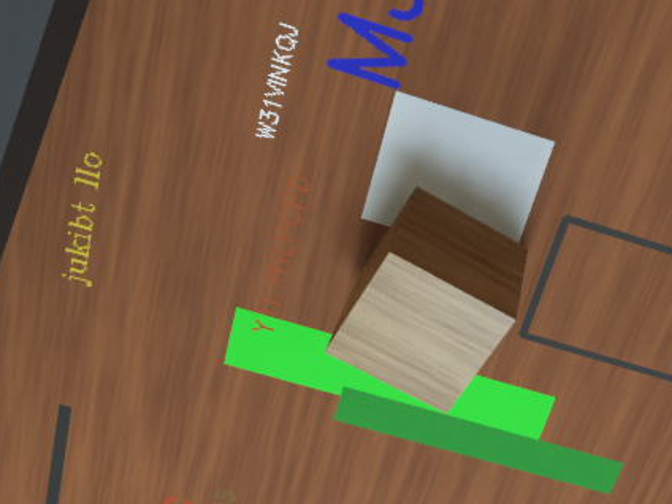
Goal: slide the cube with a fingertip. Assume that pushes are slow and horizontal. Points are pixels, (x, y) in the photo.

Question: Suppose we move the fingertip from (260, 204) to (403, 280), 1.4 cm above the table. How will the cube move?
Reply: It slides along with almost no turn.

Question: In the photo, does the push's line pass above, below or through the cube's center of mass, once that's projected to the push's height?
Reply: Through it

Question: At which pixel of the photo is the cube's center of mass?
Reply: (431, 297)
